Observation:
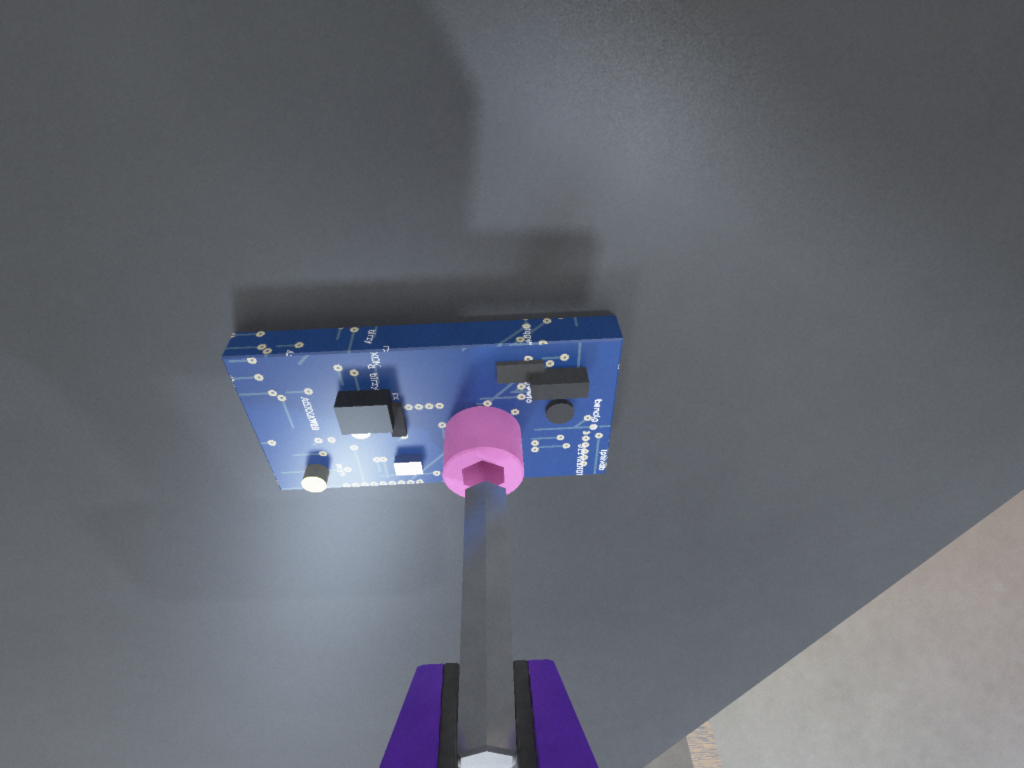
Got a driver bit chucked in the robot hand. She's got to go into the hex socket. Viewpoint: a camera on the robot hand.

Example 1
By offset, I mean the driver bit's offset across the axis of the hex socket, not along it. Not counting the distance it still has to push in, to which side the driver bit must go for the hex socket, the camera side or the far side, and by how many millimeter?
To the far side, 1.0 mm.

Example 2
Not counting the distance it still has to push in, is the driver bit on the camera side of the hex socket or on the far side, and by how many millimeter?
On the camera side, 1.0 mm.

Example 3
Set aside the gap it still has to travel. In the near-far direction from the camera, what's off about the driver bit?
It's too near the camera.

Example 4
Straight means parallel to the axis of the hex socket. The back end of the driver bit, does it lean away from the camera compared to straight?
No

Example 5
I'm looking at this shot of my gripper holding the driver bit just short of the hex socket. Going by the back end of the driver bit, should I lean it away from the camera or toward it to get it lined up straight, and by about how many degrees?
Away from the camera, 3°

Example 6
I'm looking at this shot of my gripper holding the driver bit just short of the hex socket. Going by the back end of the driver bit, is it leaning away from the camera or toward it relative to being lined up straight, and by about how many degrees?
Toward the camera, 3°
